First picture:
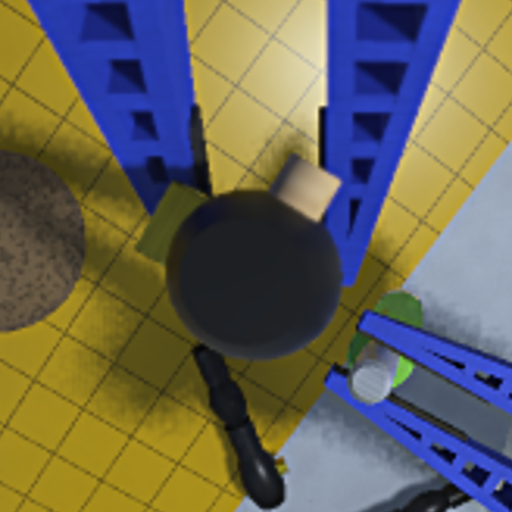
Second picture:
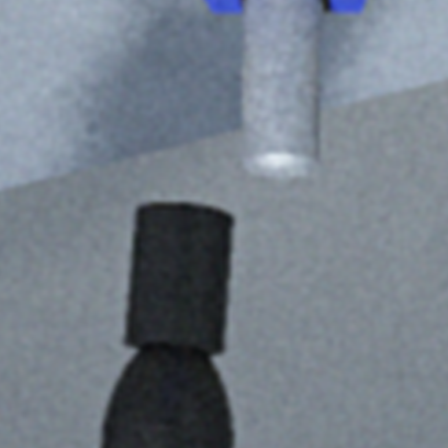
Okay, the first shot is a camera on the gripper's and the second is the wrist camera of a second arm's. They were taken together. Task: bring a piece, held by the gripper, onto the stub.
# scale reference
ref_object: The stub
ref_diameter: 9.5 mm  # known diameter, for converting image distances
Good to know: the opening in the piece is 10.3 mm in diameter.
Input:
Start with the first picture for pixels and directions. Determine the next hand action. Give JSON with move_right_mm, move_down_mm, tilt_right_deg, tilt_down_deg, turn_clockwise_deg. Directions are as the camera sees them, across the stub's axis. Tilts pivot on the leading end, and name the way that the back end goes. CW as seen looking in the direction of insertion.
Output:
{"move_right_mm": 16.5, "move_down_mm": 28.1, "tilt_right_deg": -6, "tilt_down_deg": 0, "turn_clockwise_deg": 0}
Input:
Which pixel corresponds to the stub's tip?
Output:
(368, 382)
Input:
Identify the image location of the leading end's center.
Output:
(288, 248)
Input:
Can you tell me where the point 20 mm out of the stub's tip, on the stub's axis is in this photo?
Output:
(361, 399)
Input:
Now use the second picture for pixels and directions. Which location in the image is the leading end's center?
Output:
(185, 213)
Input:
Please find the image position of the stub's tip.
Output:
(279, 172)
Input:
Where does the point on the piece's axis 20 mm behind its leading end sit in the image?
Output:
(174, 350)
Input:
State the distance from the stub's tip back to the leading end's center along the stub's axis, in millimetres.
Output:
0.8
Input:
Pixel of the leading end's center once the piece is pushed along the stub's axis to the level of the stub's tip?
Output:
(185, 207)
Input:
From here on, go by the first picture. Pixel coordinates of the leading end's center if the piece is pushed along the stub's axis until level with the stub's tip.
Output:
(289, 247)
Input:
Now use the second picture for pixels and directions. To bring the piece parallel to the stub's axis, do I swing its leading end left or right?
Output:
left
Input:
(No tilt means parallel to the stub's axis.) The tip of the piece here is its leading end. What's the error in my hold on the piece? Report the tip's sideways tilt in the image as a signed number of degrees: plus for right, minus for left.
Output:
3.2°
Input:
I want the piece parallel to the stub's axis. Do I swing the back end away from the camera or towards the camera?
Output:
away
